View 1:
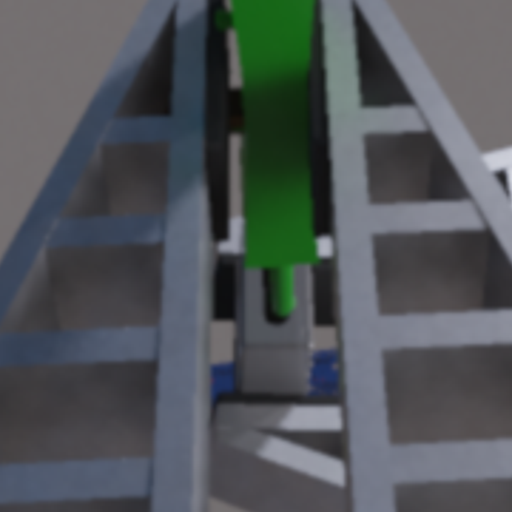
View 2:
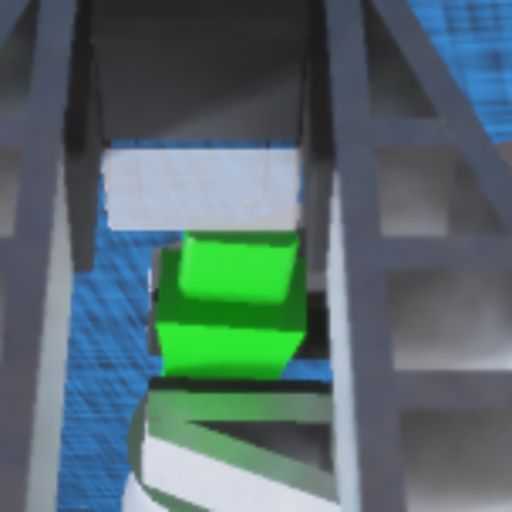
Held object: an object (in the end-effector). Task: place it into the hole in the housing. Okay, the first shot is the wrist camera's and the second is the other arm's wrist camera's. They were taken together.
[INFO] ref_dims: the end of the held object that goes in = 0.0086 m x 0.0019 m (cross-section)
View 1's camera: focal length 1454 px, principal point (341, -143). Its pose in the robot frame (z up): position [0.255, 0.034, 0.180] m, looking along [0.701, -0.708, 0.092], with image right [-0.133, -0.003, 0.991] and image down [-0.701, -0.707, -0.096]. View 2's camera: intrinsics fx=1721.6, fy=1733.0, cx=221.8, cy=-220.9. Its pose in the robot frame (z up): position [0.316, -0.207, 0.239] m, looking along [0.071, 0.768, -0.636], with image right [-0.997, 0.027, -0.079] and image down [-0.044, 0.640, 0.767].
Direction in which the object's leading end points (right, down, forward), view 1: [0.00, 0.77, 0.64]
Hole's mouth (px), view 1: (276, 280)
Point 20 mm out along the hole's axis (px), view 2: (204, 323)
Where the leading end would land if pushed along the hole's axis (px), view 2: (242, 193)
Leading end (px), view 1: (280, 275)
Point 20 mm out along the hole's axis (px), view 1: (287, 156)

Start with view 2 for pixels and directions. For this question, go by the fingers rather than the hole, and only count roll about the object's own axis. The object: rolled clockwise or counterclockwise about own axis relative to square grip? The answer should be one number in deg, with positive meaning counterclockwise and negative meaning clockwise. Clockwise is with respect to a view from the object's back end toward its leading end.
2.4
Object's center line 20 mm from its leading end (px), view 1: (275, 132)

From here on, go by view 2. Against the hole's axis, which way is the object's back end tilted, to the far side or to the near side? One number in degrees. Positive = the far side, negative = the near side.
4.1

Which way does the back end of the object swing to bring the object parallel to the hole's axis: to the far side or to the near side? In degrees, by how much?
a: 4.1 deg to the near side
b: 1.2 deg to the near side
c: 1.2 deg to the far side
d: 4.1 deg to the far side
a
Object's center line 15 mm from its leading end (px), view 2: (228, 316)
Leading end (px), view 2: (241, 233)
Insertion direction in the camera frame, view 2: [0.00, -0.70, -0.71]

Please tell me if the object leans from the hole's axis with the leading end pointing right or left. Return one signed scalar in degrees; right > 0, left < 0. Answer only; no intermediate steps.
3.8

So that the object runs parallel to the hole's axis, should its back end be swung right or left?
Right
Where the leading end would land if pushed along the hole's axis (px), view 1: (277, 307)
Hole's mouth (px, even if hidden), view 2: (202, 191)

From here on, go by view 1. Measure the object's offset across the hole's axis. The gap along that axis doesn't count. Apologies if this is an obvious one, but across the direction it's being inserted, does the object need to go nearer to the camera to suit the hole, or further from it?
further

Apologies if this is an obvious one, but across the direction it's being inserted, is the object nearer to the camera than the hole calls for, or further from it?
nearer
